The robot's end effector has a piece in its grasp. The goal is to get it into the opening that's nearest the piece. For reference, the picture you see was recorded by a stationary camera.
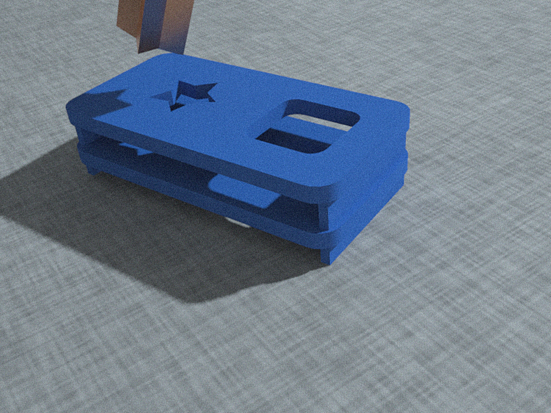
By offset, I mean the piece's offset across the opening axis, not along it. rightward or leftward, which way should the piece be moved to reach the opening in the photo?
rightward

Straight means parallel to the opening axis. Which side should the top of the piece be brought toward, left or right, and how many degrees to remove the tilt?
Left, 16°

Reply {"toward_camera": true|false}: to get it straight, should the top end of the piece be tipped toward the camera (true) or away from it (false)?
{"toward_camera": false}

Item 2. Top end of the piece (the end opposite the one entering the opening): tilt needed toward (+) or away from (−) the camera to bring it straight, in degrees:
-18°

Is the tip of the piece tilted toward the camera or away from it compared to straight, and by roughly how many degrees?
Away from the camera, 18°

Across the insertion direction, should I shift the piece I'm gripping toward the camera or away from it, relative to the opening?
I should shift it toward the camera.

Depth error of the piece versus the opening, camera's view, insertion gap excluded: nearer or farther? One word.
farther
